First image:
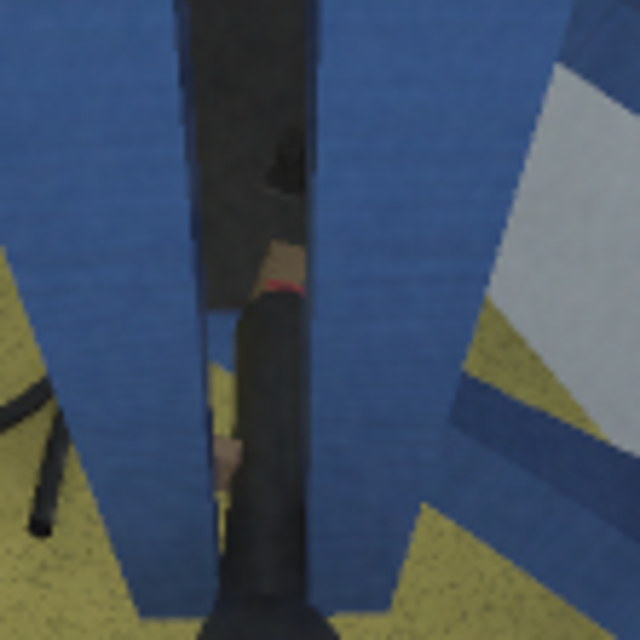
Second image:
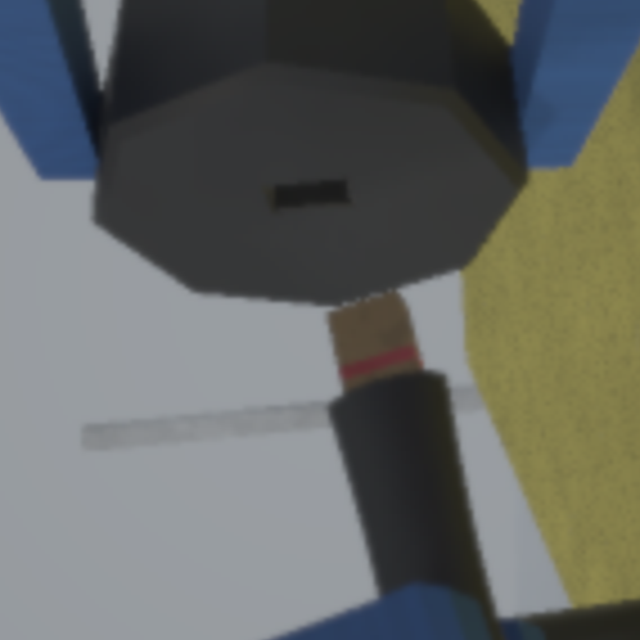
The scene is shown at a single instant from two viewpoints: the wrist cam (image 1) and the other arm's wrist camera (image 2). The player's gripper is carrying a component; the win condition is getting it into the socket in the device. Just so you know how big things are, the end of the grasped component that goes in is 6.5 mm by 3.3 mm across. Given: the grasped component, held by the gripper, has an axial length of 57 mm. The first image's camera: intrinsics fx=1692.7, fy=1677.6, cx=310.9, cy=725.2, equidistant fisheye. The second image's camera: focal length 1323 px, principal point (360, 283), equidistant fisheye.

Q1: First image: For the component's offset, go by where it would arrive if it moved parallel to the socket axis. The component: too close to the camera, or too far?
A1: Too far
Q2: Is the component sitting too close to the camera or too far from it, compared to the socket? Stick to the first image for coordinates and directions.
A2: Too far
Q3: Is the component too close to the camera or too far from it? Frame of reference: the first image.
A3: Too far
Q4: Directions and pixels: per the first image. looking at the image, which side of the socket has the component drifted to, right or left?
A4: left
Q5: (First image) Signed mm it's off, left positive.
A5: 2.0 mm
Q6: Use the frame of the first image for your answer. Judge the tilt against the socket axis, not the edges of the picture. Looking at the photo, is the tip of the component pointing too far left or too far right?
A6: It's pointing too far right.
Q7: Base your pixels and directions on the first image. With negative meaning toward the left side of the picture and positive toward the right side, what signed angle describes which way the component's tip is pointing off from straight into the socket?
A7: +4°
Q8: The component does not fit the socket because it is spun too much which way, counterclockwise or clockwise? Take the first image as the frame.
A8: counterclockwise
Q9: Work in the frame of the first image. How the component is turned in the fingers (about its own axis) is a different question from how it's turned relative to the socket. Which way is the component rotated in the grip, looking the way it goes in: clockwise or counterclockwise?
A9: clockwise
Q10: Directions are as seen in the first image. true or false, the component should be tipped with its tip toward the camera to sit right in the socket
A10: false
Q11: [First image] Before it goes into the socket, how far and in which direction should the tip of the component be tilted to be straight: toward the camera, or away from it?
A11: 9° away from the camera
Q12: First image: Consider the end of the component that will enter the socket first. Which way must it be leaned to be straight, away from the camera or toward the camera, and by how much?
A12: Away from the camera, 9°
